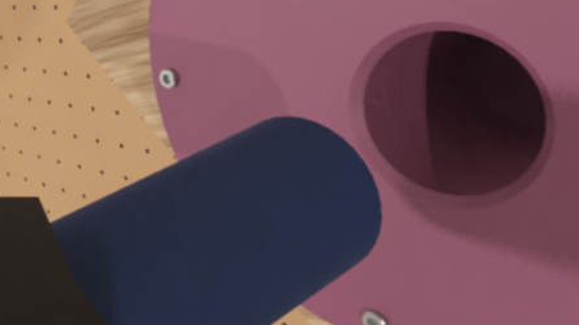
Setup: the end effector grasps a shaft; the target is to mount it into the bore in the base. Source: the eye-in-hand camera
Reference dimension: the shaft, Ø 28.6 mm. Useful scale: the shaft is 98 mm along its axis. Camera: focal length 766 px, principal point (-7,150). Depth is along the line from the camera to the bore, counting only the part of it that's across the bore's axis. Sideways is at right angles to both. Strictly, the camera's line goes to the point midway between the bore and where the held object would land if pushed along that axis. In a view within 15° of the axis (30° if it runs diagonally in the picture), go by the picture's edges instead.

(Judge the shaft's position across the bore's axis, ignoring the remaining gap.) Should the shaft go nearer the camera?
Yes
